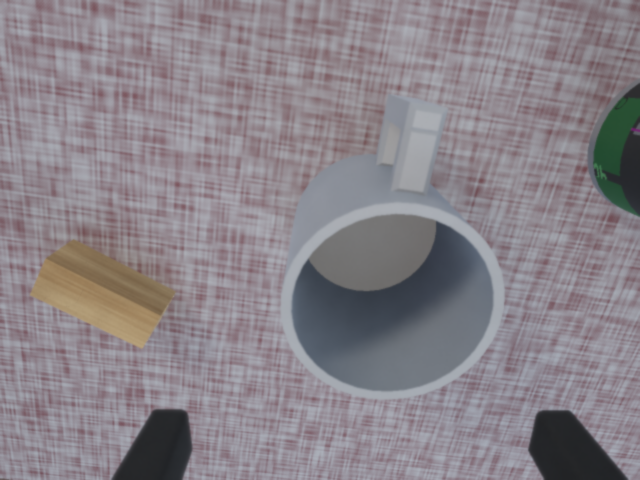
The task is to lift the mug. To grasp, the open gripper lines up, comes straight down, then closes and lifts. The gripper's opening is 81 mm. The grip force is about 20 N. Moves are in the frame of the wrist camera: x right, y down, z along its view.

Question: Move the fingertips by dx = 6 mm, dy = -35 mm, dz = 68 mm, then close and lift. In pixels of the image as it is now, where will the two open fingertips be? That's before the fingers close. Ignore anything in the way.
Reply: (256, 267) and (464, 267)

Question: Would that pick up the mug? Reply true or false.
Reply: false

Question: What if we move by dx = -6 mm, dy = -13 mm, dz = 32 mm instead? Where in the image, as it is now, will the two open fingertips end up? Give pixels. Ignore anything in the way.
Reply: (202, 344) and (463, 345)

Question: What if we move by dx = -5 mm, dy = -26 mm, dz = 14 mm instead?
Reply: (189, 311) and (490, 311)

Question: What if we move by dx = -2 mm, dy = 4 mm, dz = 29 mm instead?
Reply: (211, 402) and (479, 403)

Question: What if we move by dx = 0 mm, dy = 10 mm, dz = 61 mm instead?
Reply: (237, 388) and (454, 388)

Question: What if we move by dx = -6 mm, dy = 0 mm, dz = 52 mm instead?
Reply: (215, 368) and (444, 369)
